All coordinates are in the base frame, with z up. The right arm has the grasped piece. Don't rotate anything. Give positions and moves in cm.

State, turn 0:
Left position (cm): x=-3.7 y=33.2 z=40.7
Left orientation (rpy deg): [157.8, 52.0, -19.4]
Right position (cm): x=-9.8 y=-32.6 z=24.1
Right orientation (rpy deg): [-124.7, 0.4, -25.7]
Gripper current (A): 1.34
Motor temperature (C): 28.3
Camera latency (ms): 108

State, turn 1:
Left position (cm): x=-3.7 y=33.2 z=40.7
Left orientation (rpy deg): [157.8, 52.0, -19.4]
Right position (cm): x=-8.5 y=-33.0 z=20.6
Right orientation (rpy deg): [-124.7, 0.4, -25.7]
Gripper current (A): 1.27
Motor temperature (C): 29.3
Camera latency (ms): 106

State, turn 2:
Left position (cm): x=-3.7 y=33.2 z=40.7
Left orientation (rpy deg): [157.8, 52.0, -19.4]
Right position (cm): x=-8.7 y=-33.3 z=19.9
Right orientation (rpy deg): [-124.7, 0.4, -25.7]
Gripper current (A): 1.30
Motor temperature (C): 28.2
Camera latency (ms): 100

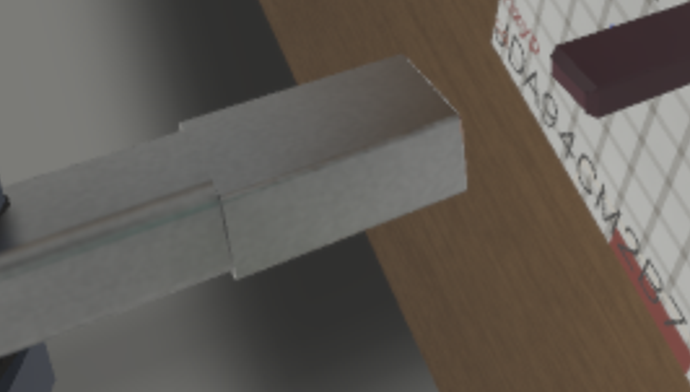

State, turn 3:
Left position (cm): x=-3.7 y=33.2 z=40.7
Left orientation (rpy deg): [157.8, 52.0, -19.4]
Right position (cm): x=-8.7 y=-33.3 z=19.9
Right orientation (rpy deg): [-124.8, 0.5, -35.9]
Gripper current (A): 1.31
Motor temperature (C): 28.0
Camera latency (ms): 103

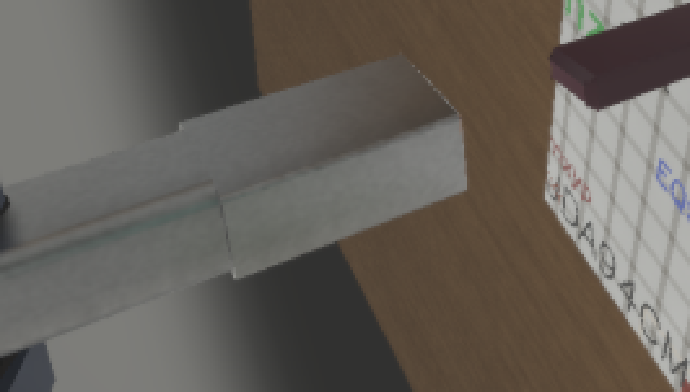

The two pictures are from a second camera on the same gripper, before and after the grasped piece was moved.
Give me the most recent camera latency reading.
103 ms

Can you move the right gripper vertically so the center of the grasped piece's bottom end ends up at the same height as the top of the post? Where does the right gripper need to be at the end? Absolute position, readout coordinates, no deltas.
x=-8.7 y=-33.3 z=18.5

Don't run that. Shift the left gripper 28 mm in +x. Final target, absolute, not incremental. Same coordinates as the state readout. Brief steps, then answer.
Now at x=-3.7 y=33.2 z=40.7
Move by x=2.8 y=0.0 z=0.0
x: -3.7 + 2.8 = -0.9
y: 33.2 + 0.0 = 33.2
z: 40.7 + 0.0 = 40.7
Answer: x=-0.9 y=33.2 z=40.7
